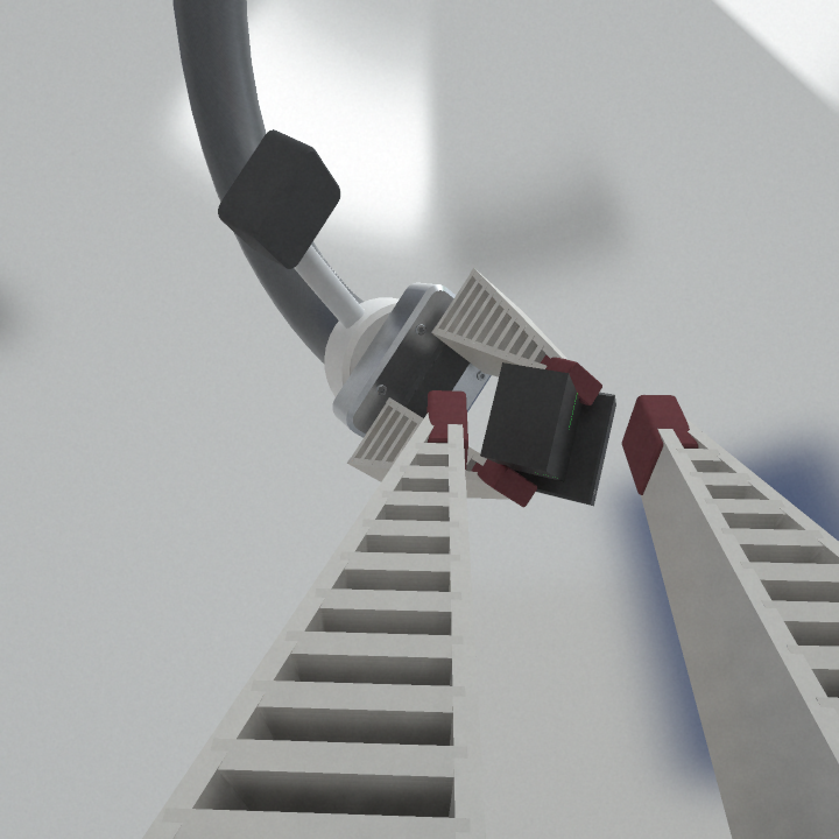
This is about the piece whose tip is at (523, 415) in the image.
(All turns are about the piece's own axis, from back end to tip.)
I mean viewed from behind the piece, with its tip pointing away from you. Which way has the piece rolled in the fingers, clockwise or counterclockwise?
clockwise
